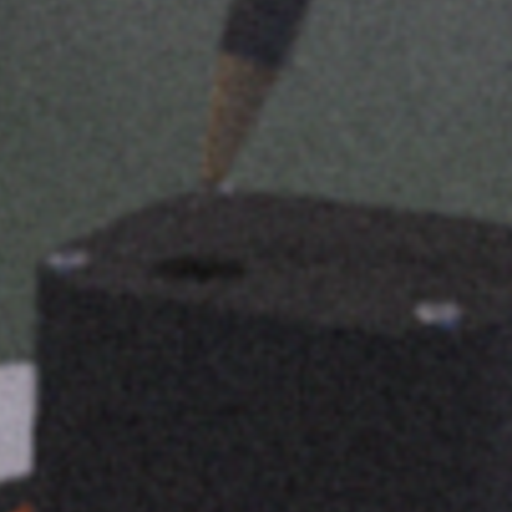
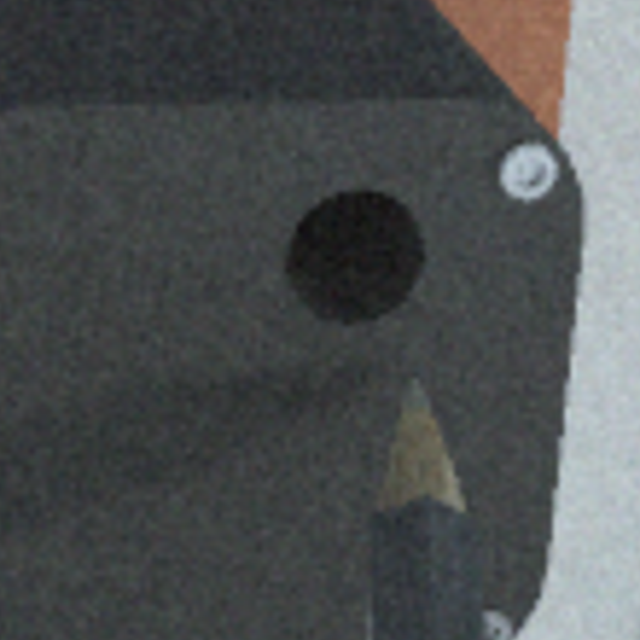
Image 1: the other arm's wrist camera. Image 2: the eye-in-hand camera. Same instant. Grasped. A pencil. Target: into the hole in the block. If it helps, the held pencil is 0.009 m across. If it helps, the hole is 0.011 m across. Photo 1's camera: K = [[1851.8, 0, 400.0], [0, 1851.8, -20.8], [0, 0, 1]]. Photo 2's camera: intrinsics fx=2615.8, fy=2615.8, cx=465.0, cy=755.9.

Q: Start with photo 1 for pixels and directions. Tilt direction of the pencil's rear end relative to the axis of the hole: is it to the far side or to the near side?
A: far side
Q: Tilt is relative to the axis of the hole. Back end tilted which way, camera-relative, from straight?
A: Away from the camera.
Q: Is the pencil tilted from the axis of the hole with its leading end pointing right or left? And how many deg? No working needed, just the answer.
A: left, 17 deg
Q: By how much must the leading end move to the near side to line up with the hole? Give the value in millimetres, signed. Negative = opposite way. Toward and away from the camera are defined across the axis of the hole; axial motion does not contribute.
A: 10.3
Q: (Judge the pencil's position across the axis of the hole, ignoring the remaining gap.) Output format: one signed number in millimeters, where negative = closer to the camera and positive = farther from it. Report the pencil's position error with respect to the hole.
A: 10.3
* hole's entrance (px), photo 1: (199, 269)
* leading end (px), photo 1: (198, 218)
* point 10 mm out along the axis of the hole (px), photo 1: (202, 182)
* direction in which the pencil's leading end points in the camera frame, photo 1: [-0.32, 0.95, 0.00]
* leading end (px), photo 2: (415, 383)
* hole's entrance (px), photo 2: (355, 258)
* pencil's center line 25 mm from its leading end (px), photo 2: (424, 590)
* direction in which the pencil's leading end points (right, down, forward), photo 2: [-0.04, -0.69, 0.72]
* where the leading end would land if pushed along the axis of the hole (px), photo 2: (404, 366)
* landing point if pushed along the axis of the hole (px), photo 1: (197, 245)
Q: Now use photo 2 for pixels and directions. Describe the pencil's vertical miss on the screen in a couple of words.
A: Too far down
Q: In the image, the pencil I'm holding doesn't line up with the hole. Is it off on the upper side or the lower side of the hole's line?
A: lower
